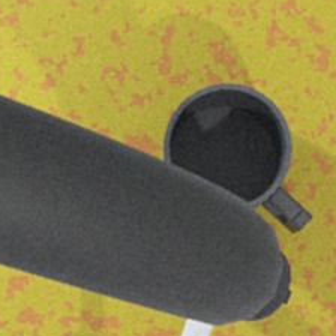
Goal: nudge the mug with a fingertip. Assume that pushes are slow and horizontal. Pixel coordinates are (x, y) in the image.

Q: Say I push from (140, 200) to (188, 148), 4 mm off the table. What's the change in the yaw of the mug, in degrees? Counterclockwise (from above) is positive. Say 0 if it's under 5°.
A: -21
